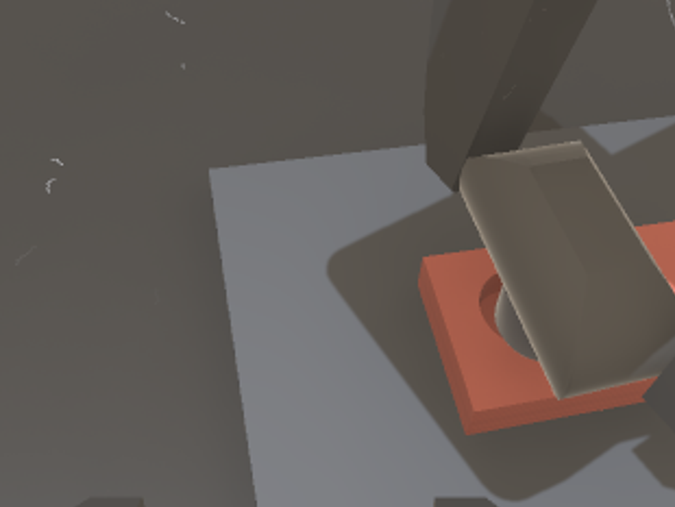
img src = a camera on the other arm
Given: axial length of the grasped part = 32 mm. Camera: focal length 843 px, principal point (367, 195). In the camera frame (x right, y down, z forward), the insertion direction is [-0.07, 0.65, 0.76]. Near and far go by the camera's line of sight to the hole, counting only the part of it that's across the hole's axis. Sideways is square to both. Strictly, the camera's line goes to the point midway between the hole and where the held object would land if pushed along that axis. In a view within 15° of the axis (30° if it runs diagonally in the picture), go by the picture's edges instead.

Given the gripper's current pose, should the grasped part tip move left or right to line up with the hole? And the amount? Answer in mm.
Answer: 3.7 mm left
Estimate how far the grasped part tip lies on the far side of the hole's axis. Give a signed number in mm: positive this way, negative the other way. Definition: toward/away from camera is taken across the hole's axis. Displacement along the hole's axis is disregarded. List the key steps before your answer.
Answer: Tip at (540, 322), hole at (525, 306)
Gap along the axis ≈ 2.0 mm
Pushed straight in, it lands at (538, 328)
Its miss has a component of 15.3 px toward the camera
Scale that way ≈ 4.3 px/mm
Offset = 15.3 / 4.3 = 3.6 mm
Final answer: -3.6
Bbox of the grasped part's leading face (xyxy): [496, 285, 585, 362]
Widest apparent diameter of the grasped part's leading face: 92 px
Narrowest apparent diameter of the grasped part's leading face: 72 px
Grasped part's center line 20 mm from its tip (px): (568, 258)
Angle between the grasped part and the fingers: 14°
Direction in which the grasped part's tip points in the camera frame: [-0.08, 0.66, 0.75]
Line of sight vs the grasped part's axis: 36°
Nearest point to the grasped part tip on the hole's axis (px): (527, 300)
